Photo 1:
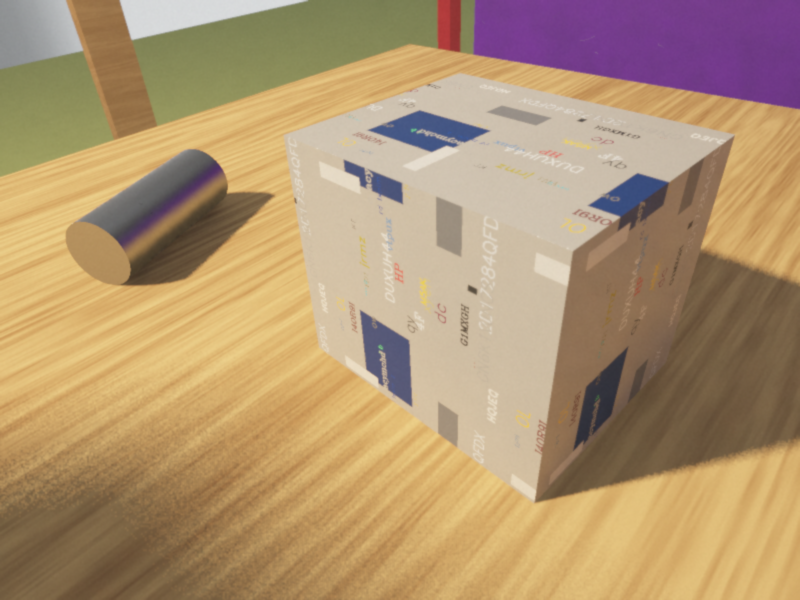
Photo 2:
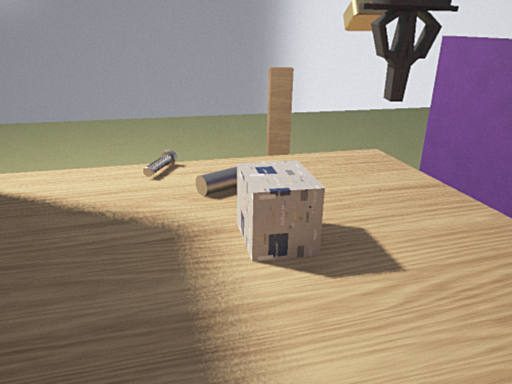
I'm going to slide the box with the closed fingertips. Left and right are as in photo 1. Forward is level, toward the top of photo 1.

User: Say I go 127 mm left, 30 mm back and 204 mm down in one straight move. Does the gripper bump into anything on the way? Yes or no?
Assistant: Yes
